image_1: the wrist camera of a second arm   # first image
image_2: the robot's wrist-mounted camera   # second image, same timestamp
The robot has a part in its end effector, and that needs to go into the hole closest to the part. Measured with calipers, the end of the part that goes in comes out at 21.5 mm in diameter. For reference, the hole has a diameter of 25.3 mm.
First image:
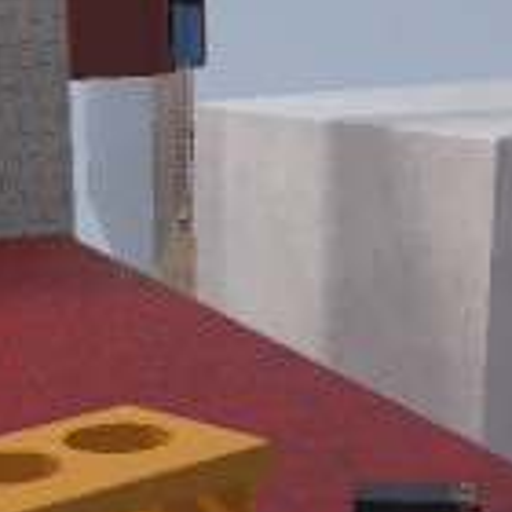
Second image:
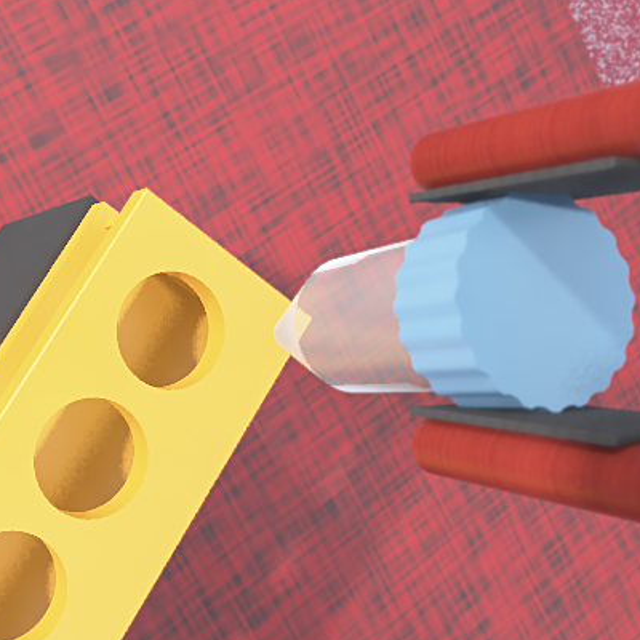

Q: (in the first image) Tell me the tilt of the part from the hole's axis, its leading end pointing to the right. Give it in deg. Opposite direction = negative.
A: -1.2
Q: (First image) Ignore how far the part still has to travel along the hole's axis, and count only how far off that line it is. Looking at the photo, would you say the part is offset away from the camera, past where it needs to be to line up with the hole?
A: No
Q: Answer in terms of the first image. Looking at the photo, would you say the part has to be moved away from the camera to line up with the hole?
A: Yes
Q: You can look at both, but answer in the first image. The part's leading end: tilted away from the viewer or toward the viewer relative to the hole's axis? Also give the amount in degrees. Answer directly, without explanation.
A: Toward, 5.4 degrees
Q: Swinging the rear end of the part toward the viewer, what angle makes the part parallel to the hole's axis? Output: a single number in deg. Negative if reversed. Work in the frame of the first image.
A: 5.4
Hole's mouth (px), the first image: (118, 437)
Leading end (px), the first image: (137, 283)
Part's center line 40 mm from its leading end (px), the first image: (136, 92)
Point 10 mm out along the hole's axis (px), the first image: (116, 394)
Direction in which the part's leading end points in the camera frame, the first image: [0.03, 0.97, 0.23]
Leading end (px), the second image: (287, 333)
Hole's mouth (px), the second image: (171, 330)
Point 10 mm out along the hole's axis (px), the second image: (193, 331)
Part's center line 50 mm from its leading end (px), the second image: (506, 304)
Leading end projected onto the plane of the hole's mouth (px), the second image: (195, 330)
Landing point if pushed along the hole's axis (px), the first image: (142, 438)
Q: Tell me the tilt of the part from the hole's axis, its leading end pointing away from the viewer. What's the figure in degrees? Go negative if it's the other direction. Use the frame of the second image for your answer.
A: 0.5
